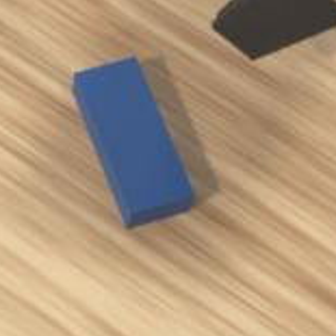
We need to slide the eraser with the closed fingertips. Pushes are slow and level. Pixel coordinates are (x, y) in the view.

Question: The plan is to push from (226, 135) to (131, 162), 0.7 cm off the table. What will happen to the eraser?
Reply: It slides, and turns clockwise by about 35° (seen from above).
